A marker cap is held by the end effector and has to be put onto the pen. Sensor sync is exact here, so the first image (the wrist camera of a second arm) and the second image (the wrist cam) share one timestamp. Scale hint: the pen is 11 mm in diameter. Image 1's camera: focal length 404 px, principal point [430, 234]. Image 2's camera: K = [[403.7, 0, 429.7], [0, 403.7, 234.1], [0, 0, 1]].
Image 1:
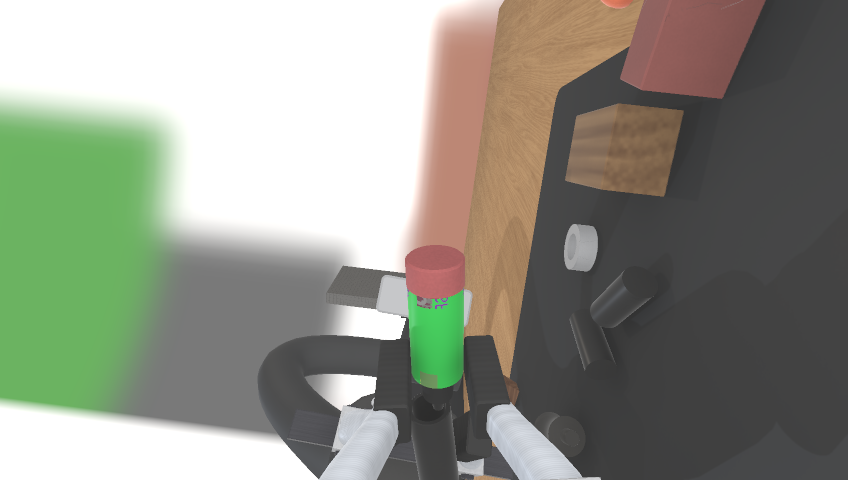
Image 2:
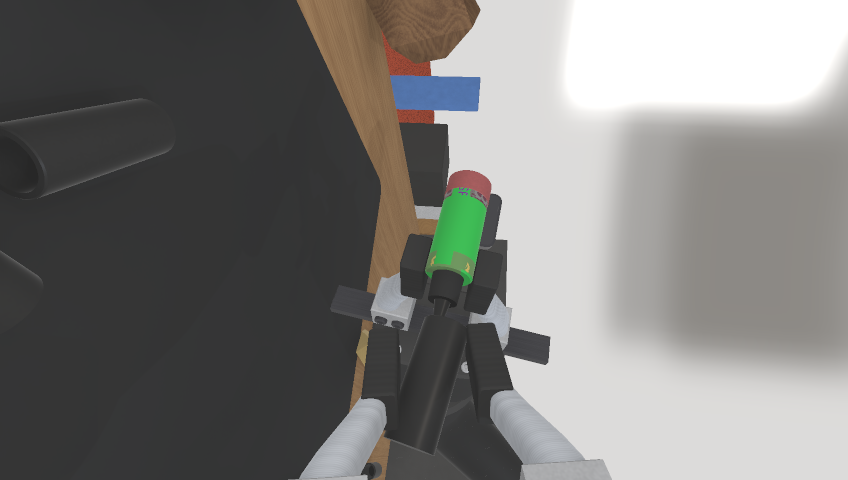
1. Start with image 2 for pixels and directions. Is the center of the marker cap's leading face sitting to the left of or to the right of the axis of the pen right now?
right
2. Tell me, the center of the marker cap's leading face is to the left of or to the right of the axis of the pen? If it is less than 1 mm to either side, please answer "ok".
right
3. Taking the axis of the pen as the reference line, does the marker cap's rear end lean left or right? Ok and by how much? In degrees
4.7 deg left
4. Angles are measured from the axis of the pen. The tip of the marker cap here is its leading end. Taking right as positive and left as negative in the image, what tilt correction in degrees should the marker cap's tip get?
-4.7°
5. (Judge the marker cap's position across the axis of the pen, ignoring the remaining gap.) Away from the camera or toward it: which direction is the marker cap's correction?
Away from the camera.
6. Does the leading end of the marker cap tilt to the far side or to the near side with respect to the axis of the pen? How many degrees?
0.6 deg to the far side
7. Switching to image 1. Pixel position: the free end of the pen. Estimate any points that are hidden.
[438, 406]
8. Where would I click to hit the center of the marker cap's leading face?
[428, 407]
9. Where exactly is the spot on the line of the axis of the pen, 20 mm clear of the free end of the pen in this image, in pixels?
[439, 449]
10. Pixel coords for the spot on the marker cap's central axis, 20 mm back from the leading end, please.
[434, 448]
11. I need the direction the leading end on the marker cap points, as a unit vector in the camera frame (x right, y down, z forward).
[-0.11, -0.91, -0.40]
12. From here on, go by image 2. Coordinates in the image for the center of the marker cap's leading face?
[446, 324]
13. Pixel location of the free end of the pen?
[438, 319]
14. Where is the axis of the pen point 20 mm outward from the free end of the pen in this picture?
[423, 382]
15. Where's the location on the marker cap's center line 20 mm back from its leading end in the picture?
[426, 388]
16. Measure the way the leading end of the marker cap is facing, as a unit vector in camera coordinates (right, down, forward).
[0.31, -0.82, 0.48]
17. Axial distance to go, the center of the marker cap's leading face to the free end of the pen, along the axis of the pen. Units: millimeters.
1.5 mm
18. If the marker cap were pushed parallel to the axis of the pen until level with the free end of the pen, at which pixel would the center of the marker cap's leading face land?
[447, 320]
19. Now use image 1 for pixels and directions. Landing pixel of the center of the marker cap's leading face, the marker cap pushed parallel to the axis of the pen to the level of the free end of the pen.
[428, 403]
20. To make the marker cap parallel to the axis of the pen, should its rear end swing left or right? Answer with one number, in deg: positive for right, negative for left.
-4.7
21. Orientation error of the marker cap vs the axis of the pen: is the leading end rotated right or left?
left
